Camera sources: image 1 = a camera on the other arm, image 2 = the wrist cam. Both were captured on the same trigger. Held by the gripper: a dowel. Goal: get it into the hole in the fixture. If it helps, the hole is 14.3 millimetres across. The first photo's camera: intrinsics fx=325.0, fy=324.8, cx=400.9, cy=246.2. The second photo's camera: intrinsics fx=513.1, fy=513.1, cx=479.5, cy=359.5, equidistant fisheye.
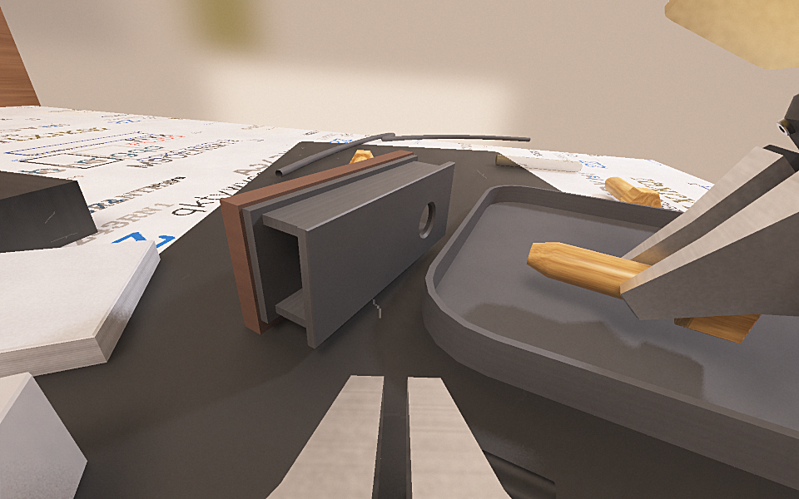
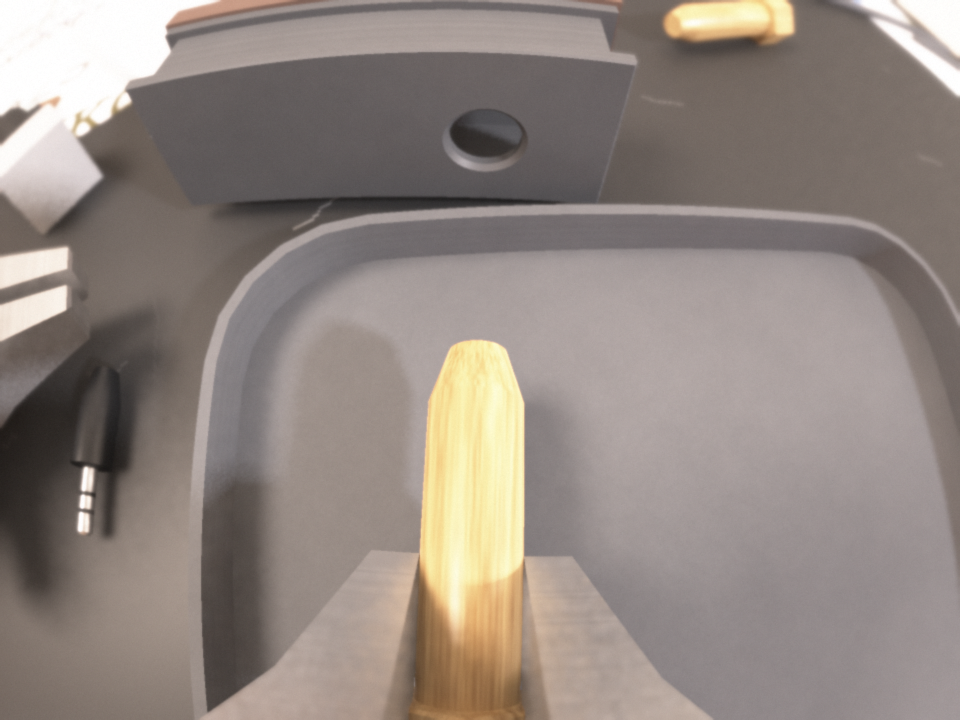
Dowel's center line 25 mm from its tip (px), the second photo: (472, 521)

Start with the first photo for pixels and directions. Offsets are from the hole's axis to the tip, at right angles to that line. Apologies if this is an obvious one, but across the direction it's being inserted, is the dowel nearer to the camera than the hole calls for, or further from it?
further

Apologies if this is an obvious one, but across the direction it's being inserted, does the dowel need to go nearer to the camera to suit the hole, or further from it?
nearer
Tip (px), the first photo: (530, 253)

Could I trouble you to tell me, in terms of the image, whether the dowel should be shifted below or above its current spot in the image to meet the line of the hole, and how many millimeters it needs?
Above, 2.3 mm

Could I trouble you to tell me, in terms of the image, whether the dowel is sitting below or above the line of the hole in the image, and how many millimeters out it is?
Below, 2.3 mm
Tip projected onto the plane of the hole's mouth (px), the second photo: (484, 150)
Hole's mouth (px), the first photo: (427, 220)
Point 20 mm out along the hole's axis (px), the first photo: (471, 231)
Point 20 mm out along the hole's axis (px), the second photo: (482, 218)
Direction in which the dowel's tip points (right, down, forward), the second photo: [0.03, -0.91, 0.41]
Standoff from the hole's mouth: 44.0 mm
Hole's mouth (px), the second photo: (485, 141)
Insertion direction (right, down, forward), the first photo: [-0.87, -0.27, 0.42]
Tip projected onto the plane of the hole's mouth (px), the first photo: (427, 225)
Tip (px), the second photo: (477, 353)
